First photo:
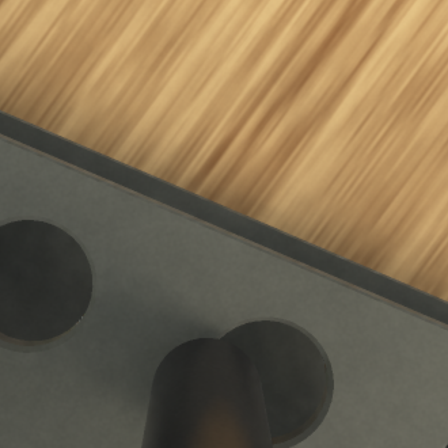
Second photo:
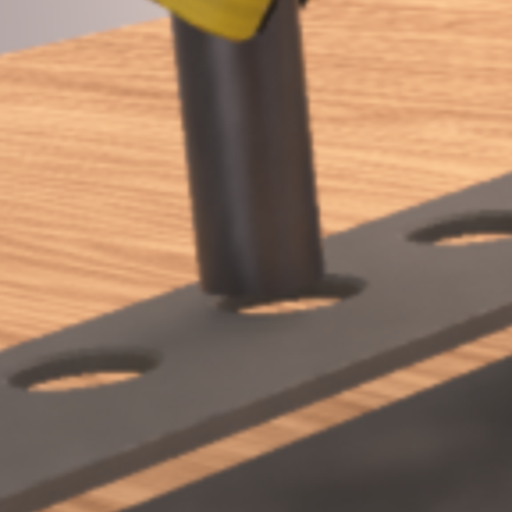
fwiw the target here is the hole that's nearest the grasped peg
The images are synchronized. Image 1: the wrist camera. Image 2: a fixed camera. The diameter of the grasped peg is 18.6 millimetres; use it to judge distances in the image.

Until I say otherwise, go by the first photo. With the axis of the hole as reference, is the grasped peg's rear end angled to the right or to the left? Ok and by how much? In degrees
0.0°
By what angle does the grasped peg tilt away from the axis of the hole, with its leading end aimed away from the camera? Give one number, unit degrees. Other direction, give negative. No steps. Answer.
0.0
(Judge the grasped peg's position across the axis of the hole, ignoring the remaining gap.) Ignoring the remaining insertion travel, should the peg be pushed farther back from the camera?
Yes.
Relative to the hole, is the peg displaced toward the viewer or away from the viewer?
Toward the viewer
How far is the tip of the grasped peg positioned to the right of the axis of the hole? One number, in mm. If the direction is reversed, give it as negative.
-10
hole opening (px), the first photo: (265, 384)
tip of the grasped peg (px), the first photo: (206, 392)
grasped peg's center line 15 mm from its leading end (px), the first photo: (206, 427)
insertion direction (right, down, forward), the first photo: [-0.01, -0.05, 1.00]
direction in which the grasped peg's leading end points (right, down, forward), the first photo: [-0.01, -0.05, 1.00]
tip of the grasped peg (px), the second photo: (262, 281)
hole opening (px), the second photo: (287, 293)
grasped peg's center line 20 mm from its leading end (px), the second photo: (248, 147)
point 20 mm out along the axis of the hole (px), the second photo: (274, 162)
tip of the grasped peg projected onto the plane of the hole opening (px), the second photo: (265, 309)
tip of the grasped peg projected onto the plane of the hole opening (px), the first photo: (206, 383)
